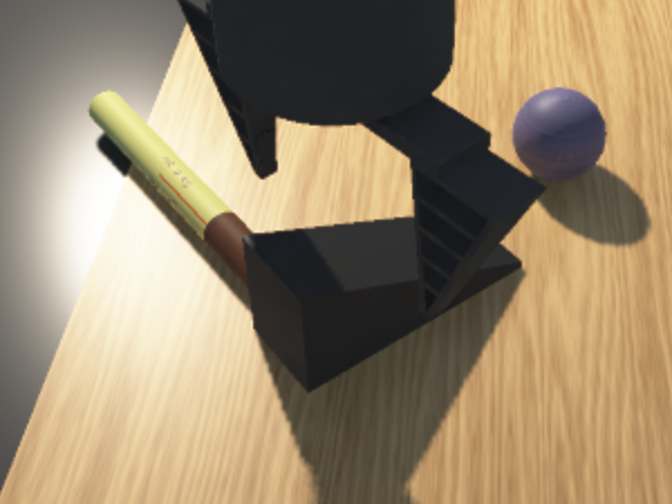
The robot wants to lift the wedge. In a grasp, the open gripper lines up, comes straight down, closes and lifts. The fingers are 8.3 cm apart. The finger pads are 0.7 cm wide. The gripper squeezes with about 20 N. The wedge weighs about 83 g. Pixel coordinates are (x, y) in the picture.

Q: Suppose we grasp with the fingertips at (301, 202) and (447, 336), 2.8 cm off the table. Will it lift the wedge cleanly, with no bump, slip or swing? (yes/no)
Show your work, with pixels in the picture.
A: Way in: clear.
The fingers overlap it by 0.5 cm from their tips.
Width at the pads: 3.5 cm
Once gripped, the pads press on it head-on.
Weight: about 83 g
Center of mass: (358, 285), 0.2 cm horizontally from the middle of where it's gripped
The pads can hold that.
Answer: yes
